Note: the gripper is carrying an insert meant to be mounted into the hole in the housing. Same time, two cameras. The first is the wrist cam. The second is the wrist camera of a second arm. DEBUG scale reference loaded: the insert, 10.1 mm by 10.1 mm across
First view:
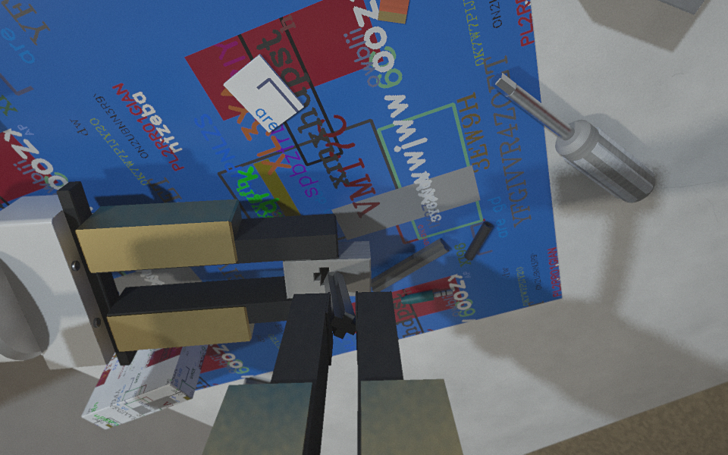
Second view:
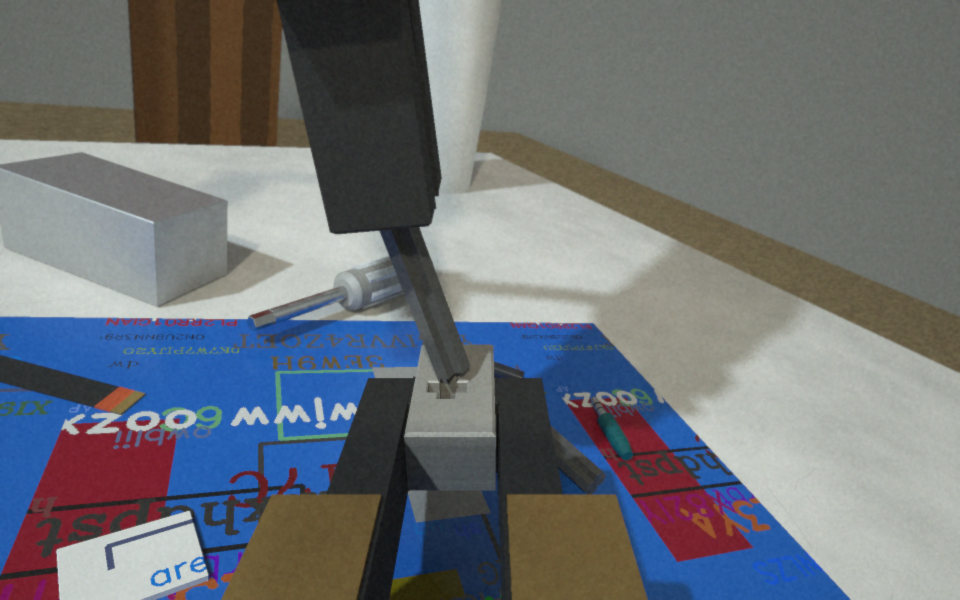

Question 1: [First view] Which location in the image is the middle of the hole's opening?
(324, 276)
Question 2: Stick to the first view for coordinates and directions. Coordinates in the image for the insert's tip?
(334, 281)
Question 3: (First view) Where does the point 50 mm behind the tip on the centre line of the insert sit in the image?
(342, 317)
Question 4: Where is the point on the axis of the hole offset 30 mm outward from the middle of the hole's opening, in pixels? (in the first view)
(322, 314)
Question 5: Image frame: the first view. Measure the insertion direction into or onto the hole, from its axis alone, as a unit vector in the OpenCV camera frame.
[-0.04, -0.45, 0.89]
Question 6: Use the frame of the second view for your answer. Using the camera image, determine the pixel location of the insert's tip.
(452, 369)
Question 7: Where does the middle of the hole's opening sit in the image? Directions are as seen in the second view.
(447, 386)
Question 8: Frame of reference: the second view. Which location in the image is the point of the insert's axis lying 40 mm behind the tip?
(403, 239)
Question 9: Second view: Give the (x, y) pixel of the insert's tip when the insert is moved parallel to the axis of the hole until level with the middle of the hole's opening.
(453, 376)
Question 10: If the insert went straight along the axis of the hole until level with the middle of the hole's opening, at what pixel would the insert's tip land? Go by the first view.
(334, 278)
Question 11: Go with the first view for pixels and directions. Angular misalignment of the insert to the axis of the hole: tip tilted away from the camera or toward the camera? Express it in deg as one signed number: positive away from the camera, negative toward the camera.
+18
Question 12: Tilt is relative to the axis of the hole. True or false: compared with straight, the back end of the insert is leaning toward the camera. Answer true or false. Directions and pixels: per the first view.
true
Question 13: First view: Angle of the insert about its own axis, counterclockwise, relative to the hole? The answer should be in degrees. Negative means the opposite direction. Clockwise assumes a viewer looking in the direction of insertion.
-30
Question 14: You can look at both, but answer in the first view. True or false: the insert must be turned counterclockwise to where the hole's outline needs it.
True
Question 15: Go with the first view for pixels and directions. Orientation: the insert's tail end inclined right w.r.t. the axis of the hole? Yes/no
yes
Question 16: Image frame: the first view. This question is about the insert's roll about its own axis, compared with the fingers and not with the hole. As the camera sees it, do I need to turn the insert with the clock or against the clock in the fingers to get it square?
against
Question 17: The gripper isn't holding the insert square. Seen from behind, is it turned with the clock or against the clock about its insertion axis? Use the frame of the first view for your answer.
It's turned with the clock.
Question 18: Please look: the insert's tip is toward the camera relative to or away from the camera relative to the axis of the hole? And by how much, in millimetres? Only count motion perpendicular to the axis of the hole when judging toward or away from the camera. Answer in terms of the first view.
away, 0.9 mm
